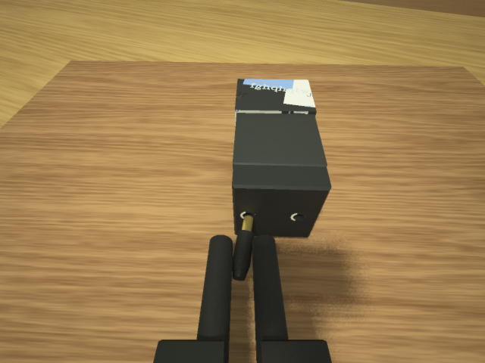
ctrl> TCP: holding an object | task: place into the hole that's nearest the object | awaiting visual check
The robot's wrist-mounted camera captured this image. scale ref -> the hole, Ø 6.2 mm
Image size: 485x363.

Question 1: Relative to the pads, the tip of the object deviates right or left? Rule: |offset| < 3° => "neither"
Right
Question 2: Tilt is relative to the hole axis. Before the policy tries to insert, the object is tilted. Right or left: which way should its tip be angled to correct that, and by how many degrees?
Left, 7 degrees
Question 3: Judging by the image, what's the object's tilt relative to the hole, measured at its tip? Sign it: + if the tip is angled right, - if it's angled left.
7°
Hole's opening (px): [247, 215]
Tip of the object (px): [248, 217]
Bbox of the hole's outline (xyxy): [242, 212, 253, 218]
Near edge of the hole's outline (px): [247, 212]
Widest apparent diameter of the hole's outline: 11 px
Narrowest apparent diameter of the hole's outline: 6 px
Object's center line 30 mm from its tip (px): [240, 268]
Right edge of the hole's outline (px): [253, 215]
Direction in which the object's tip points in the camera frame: [0.16, -0.77, 0.62]
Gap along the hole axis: 0 mm
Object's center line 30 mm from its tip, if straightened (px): [247, 268]
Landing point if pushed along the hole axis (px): [248, 216]
